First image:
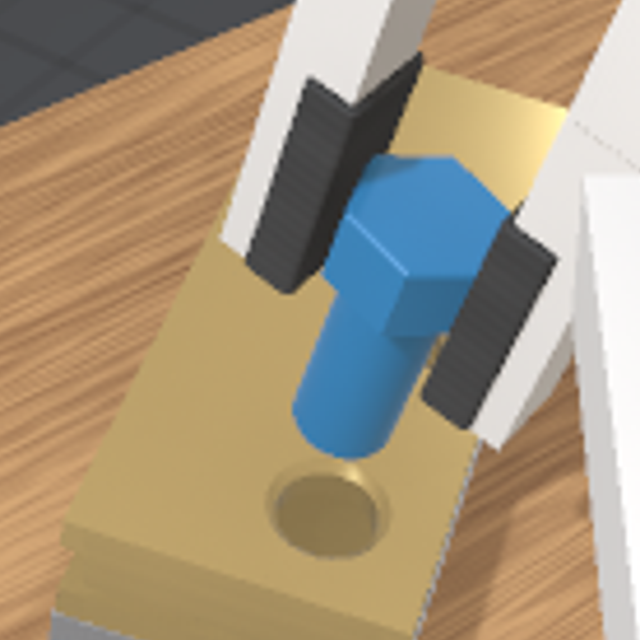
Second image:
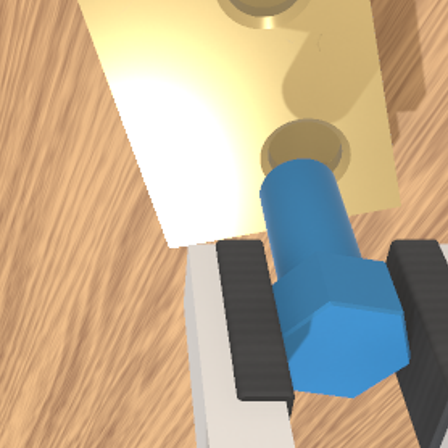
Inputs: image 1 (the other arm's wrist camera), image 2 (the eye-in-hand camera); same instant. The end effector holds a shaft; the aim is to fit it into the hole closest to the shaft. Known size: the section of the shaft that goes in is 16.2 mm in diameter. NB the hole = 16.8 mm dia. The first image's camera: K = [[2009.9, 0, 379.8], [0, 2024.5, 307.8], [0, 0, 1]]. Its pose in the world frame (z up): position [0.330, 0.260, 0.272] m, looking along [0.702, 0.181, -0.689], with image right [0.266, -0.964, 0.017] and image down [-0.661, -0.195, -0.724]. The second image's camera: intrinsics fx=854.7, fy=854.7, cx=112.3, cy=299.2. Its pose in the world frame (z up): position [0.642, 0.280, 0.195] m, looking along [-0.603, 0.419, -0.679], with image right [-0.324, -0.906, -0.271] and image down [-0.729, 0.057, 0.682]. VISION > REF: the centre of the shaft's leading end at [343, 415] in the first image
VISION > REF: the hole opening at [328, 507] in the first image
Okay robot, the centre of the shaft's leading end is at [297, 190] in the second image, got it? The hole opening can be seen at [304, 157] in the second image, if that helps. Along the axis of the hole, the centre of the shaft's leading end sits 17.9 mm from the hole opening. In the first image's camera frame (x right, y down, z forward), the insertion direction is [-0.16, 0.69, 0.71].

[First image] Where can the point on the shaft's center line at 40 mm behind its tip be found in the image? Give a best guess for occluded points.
[414, 251]
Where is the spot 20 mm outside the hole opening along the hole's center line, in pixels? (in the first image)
[346, 426]
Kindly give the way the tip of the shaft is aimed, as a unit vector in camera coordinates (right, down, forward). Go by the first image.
[-0.27, 0.61, 0.74]
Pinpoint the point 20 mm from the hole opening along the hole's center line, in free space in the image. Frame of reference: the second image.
[307, 209]
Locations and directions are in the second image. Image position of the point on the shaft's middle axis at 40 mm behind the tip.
[333, 321]
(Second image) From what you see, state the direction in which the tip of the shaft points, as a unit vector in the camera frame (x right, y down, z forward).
[0.00, -0.67, 0.74]
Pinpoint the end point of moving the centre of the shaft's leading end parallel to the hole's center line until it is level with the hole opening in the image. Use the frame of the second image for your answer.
[296, 145]
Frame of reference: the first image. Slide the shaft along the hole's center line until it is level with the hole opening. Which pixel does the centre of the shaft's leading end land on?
[327, 488]
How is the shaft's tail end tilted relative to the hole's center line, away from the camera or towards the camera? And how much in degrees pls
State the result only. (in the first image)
towards, 3 degrees
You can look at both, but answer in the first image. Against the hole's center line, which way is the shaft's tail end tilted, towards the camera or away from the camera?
towards
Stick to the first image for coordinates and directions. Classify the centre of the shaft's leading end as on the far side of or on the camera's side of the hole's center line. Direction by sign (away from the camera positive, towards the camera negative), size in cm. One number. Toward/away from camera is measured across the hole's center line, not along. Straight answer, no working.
0.38
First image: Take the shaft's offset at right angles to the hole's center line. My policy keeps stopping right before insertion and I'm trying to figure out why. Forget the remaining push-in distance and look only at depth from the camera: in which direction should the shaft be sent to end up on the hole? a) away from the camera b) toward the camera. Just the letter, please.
b
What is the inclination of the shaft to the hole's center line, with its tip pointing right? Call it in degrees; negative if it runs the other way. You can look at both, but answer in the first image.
-7
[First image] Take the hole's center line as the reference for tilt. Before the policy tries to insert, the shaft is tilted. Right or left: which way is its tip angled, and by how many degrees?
Left, 7 degrees
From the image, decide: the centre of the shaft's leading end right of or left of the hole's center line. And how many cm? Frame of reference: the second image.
left, 0.19 cm
